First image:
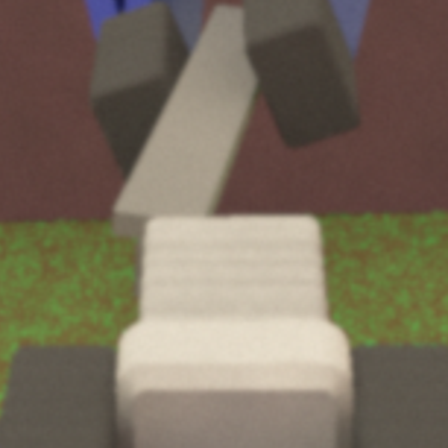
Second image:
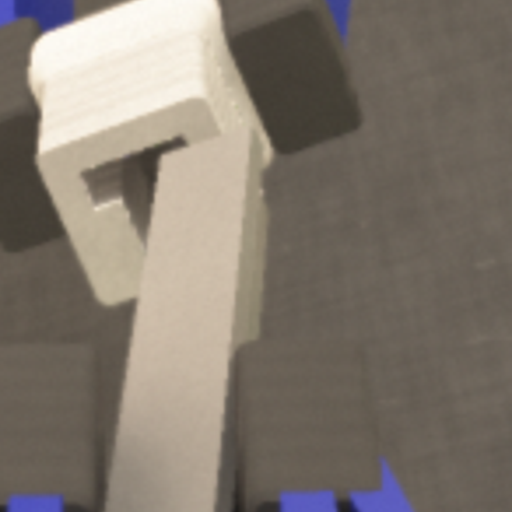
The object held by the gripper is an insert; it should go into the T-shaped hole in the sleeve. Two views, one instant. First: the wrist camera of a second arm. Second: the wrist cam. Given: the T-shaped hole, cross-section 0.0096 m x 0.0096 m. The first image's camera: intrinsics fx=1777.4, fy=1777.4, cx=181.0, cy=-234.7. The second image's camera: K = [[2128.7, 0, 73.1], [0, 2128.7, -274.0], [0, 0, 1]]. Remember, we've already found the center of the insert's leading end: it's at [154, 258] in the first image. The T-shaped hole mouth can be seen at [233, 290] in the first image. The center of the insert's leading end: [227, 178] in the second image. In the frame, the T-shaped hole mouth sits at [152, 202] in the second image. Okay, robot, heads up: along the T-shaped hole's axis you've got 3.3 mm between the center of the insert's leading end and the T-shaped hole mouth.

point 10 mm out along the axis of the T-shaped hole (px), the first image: [232, 229]
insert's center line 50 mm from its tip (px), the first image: [237, 65]
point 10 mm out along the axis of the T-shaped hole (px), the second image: [153, 258]
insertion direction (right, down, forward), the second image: [0.03, -0.25, 0.97]
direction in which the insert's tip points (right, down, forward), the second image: [0.13, -0.42, 0.90]
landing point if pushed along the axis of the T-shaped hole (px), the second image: [226, 160]
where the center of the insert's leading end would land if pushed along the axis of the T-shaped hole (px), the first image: [153, 279]
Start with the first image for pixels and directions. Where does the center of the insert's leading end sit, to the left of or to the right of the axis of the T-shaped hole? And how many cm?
left, 0.75 cm
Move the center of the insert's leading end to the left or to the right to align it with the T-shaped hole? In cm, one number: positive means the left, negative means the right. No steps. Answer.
-0.75
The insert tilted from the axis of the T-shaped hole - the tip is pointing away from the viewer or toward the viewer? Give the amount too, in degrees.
toward, 7°
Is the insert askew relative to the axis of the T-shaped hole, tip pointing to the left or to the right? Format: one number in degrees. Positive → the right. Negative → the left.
-10
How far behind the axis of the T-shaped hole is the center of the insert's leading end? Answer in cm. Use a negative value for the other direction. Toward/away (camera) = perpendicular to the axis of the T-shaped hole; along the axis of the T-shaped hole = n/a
-0.10
